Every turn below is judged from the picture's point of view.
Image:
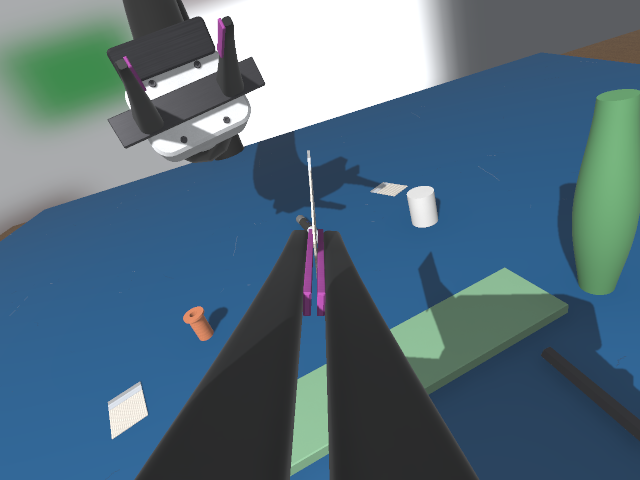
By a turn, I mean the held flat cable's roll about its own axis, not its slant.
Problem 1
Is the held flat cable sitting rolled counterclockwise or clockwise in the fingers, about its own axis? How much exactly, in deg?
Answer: 4.7° counterclockwise

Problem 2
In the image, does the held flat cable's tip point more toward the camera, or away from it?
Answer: Away
